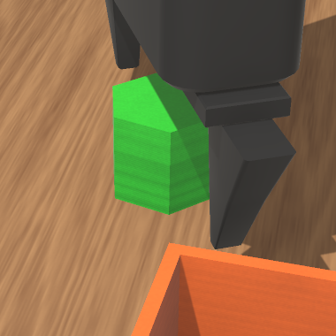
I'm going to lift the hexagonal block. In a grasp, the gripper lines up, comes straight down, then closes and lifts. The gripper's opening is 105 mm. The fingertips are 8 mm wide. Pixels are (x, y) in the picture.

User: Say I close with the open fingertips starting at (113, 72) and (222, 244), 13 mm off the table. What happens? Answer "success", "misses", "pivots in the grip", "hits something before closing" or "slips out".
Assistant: success
